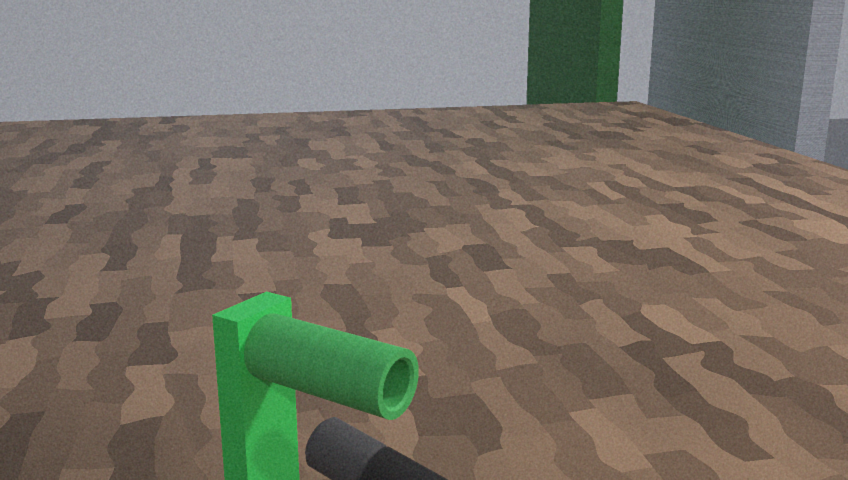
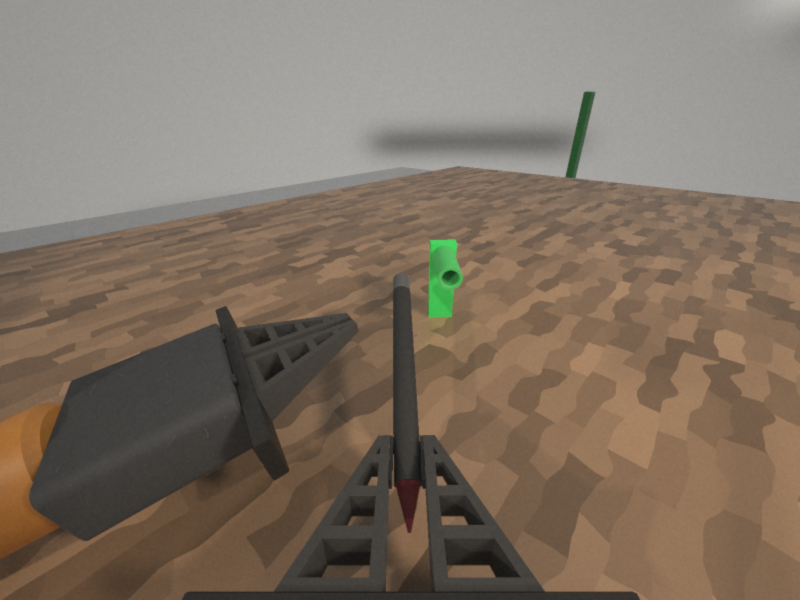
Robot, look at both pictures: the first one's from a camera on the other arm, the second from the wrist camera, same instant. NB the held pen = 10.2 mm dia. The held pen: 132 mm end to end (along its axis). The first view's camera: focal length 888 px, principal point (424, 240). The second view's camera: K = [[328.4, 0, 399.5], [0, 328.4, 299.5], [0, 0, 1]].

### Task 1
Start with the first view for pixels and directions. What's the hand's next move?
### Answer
Swing the held pen's rear end 10° toward the top of the picture and 7° to the near side, pivoting on its leading end. Move the held pen 0.0153 m toward the top of the picture and 0.0269 m to the far side. Then push it straight in.
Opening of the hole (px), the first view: (398, 384)
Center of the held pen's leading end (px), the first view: (319, 439)
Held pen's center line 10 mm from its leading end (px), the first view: (361, 464)
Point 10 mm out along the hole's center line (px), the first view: (437, 395)
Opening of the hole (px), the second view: (450, 278)
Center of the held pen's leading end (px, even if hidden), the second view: (401, 278)
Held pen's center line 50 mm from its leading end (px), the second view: (403, 339)
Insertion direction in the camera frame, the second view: [0.00, -0.50, 0.87]
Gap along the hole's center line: 0.0030 m
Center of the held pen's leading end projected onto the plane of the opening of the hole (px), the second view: (401, 276)
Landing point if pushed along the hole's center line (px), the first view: (307, 435)
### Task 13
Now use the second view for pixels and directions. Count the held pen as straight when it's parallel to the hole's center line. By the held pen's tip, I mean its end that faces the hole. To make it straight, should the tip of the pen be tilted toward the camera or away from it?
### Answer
The tip should be tilted 12° away from the camera.
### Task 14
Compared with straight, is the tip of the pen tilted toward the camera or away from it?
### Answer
The tip is tilted 12° toward the camera.
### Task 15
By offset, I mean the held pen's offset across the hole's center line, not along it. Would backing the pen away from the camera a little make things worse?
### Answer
No
